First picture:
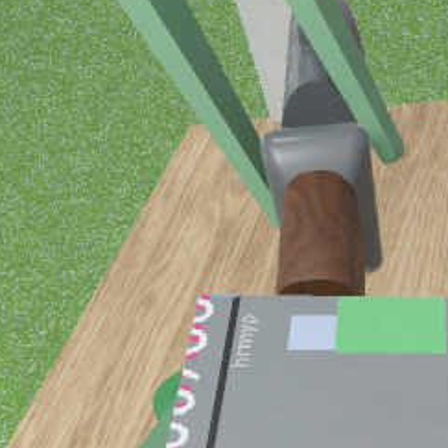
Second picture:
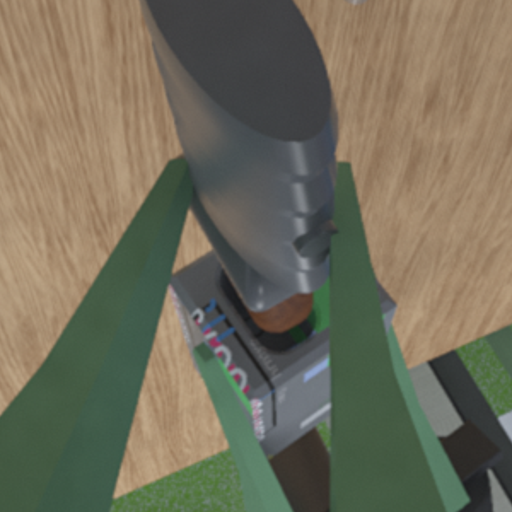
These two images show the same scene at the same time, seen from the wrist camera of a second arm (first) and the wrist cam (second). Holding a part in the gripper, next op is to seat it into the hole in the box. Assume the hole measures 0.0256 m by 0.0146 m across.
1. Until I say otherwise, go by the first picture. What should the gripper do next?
Swing the part's back end 2° right, pivoting on its leading end. Roll it 5° counterclockwise, as seen from its back end. Then slide it straight in.

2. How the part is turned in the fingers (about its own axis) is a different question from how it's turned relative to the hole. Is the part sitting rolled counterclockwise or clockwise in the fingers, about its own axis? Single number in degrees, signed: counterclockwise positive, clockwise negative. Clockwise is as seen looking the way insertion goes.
32
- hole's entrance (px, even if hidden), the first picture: [317, 368]
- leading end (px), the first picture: [322, 331]
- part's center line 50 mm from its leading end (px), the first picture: [327, 158]
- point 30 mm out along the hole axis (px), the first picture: [328, 248]
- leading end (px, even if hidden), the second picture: [266, 280]
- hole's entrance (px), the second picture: [267, 297]
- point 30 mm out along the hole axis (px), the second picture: [265, 241]
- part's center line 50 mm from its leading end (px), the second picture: [250, 169]
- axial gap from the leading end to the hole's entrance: 9.0 mm
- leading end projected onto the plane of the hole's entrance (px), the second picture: [266, 295]
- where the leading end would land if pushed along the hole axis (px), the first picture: [318, 370]
